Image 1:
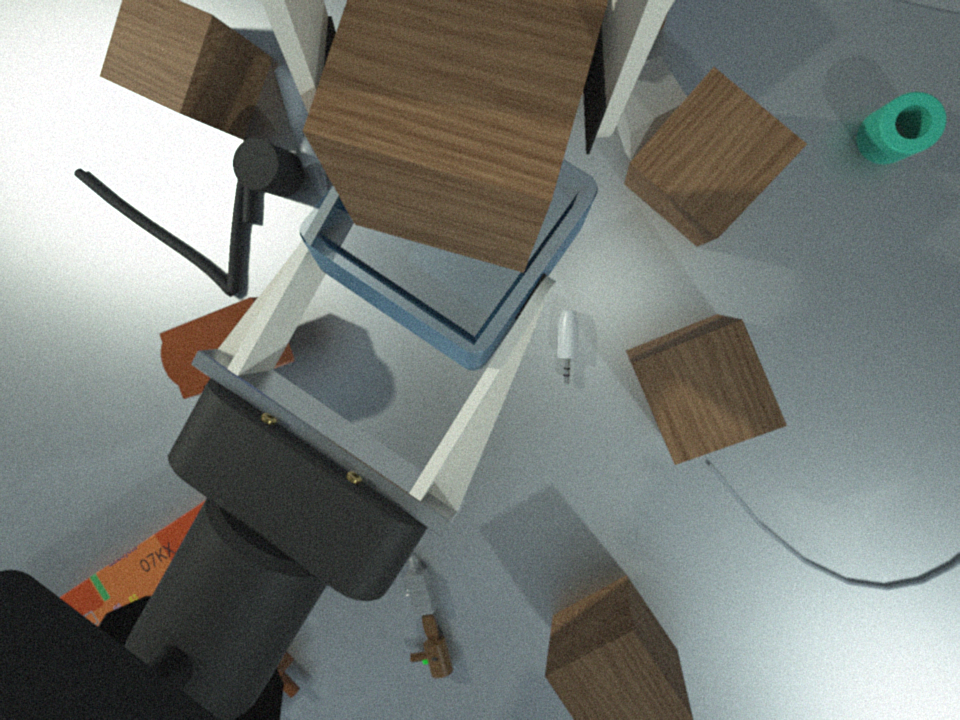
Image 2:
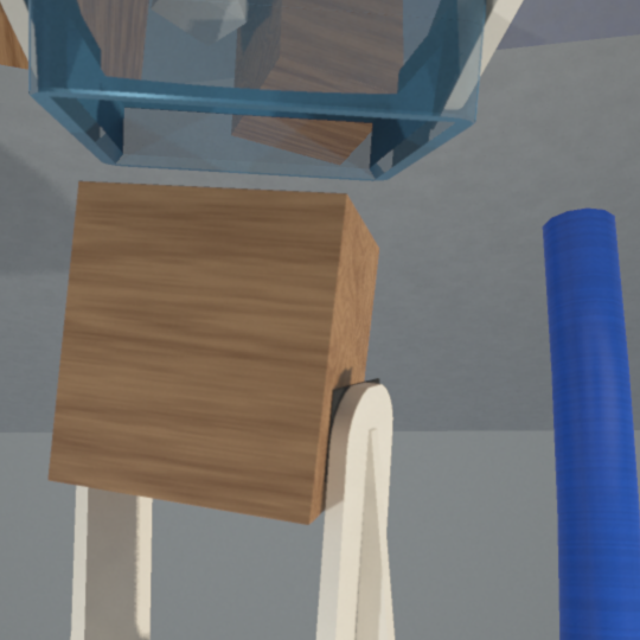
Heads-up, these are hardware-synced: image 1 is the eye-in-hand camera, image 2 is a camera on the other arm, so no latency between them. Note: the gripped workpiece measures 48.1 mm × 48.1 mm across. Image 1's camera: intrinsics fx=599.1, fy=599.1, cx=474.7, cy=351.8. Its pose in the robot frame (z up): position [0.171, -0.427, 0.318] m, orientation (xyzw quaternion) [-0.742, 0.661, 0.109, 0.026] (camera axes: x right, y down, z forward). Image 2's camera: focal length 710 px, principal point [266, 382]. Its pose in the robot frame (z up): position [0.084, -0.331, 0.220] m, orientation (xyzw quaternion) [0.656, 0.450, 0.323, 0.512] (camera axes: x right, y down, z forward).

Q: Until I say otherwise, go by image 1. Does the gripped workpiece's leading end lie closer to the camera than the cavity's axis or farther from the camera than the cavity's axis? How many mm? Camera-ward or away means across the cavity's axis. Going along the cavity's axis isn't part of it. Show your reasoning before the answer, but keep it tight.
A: Image 1: leading end at [463, 168], cavity at [450, 207]
Image 2: leading end at [247, 218], cavity at [250, 147]
Let g be the gap along the axis, d the offset away from image 1's camera, and s the offset to the right in image 1
s ≈ 3.9 mm
In image 1 it looks 10.6 mm out along the axis: 0.46 g + 0.89 d - 0.02 s = 10.6
In image 2 it looks 13.6 mm out along the axis: 0.98 g + 0.15 d + 0.1 s = 13.6
Solving: g = 12.6 mm, d = 5.5 mm
Answer: Farther, 5.5 mm
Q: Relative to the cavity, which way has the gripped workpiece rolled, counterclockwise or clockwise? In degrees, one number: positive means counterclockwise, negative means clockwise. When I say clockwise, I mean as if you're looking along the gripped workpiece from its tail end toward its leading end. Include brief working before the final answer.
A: Across its leading end, its midline runs from [380, 144] to [546, 191]
Matched to the cavity, that would run from [393, 121] to [534, 216]
So it's rolled about 19° counterclockwise
Answer: 19
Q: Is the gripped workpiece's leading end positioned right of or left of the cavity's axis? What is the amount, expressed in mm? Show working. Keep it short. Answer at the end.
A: Leading end at [463, 168], cavity at [450, 207]
Gap along the axis ≈ 12.6 mm
Pushed straight in, it lands at [463, 190]
Its miss has a component of 13.2 px right
Scale that way ≈ 3.35 px/mm
Offset = 13.2 / 3.35 = 3.9 mm
Answer: Right, 3.9 mm
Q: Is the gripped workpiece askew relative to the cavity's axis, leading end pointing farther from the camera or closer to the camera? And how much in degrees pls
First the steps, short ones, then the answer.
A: If it were straight, the gripped workpiece would be seen about 31° from end-on
It's seen about 24° from end-on
Its tail end leans 31 - 24 = 7° closer to the camera, so its leading end points farther from the camera
Answer: Farther, 7°
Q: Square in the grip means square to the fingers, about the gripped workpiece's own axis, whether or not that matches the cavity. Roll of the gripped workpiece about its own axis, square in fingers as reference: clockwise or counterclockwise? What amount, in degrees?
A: Clockwise, 15°
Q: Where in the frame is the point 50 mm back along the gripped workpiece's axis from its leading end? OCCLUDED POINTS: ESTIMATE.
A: [462, 61]
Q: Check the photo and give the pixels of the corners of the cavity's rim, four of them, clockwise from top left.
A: [428, 93], [580, 187], [474, 334], [317, 229]
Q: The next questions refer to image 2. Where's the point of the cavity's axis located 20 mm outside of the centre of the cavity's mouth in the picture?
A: [245, 254]
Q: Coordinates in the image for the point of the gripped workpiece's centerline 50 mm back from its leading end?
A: [219, 464]
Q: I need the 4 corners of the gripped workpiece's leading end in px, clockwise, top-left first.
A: [78, 180], [347, 193], [379, 248], [181, 235]
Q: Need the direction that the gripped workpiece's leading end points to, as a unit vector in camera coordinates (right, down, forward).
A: [0.11, -0.99, -0.03]
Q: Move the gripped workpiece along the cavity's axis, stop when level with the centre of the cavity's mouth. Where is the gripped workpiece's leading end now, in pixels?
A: [249, 154]
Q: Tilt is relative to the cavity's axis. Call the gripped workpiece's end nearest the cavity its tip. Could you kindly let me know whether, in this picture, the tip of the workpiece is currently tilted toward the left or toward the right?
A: The tip is tilted toward the right.
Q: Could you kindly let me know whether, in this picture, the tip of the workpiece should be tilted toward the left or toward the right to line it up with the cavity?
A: The tip should be tilted toward the left.
